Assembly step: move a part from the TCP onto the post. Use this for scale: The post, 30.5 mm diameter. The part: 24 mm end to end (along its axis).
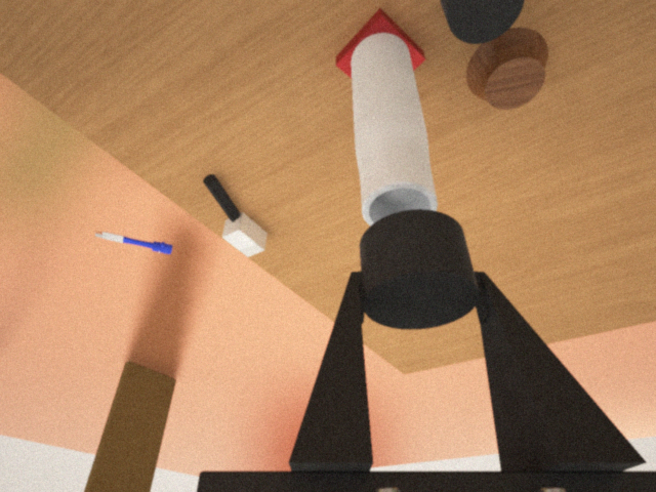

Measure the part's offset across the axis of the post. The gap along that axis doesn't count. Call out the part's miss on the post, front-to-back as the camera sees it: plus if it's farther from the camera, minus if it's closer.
-9.2 mm
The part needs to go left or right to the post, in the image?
Left
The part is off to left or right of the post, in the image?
Right
